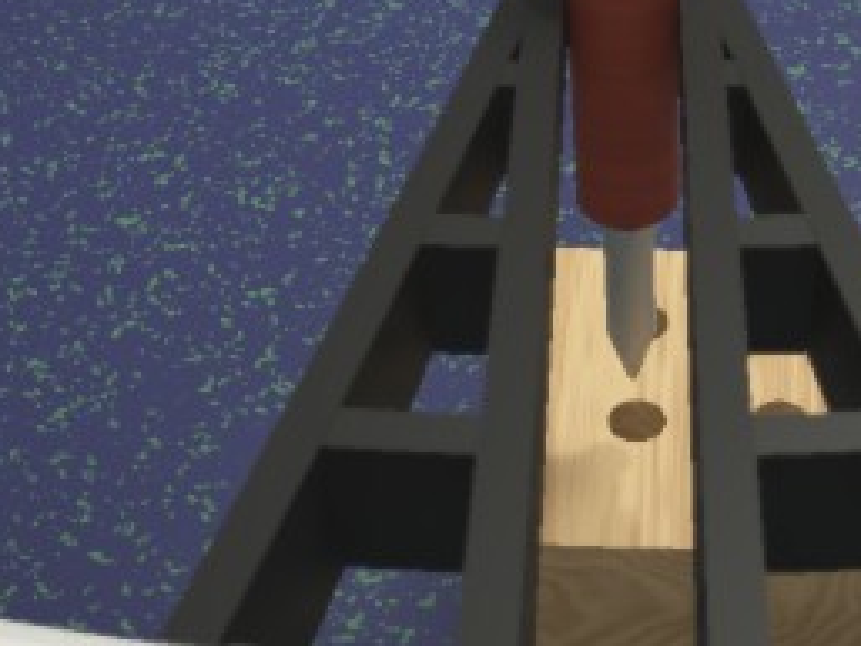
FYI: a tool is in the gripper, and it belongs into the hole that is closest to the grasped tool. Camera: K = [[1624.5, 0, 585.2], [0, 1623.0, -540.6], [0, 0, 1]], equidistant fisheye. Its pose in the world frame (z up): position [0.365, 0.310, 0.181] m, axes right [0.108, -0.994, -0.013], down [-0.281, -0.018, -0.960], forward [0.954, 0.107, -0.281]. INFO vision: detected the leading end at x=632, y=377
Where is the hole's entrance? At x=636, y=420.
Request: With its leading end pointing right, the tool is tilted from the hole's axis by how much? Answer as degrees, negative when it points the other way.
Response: 1.2
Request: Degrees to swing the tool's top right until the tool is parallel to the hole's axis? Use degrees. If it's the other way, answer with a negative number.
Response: 1.2
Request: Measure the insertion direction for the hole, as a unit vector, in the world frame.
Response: [0.00, 0.00, -1.00]
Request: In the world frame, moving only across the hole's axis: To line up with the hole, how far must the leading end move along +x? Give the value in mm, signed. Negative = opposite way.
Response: 1.9
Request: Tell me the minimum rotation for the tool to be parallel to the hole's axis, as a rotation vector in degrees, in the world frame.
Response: [1, -1, 0]
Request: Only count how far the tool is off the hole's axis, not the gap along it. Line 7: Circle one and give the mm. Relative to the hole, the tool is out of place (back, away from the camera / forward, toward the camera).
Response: Forward, toward the camera, 1.9 mm
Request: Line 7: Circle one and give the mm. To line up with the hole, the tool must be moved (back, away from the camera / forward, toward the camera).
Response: Back, away from the camera, 1.9 mm
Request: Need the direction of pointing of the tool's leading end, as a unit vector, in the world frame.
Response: [-0.02, -0.02, -1.00]
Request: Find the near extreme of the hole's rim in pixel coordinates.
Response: x=636, y=442
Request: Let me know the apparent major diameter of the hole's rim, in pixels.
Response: 59
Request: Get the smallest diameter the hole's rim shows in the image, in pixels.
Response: 43
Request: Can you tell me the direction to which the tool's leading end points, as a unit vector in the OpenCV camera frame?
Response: [0.03, 0.97, 0.26]
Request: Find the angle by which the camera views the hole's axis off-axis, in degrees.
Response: 39.7
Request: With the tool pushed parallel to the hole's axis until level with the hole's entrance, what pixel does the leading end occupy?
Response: x=632, y=432
